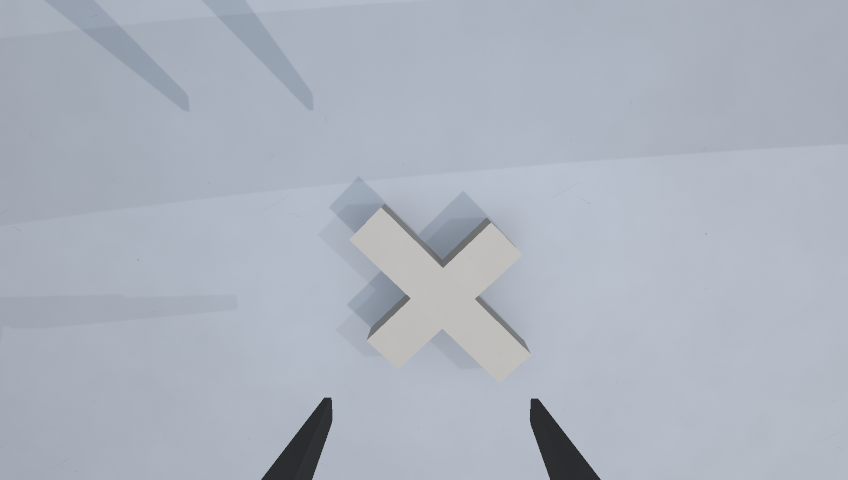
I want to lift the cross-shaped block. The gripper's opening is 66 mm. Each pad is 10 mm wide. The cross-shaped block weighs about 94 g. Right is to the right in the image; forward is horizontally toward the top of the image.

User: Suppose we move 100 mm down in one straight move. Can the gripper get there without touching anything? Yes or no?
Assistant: Yes

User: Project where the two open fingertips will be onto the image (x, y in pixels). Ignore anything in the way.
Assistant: (373, 302) and (488, 302)

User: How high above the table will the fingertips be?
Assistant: 26 mm

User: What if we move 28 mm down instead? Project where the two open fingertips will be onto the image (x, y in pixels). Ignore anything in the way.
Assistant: (348, 365) and (513, 366)

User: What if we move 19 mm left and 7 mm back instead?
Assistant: (278, 425) and (473, 427)
